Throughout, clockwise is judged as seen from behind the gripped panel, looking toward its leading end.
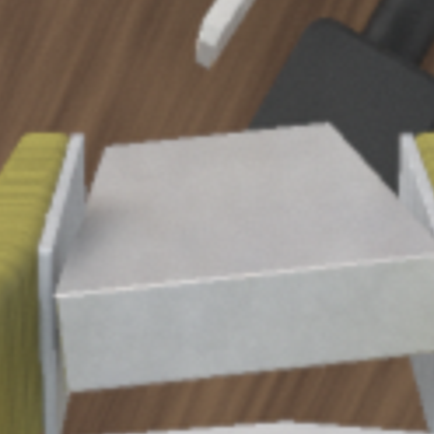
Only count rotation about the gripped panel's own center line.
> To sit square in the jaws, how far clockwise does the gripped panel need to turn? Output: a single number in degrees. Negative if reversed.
+6

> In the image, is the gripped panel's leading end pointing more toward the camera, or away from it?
away

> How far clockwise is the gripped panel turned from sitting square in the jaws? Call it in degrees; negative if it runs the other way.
-6
